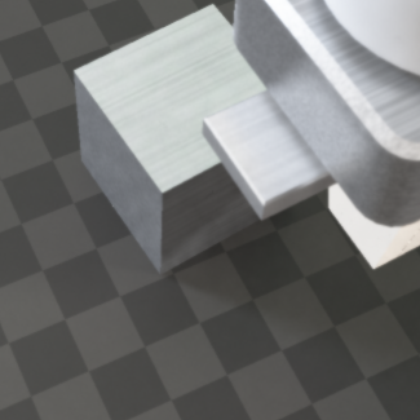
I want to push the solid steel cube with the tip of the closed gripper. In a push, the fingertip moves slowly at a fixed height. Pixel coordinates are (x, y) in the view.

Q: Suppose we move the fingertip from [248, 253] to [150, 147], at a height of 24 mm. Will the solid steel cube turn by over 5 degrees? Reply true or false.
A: true
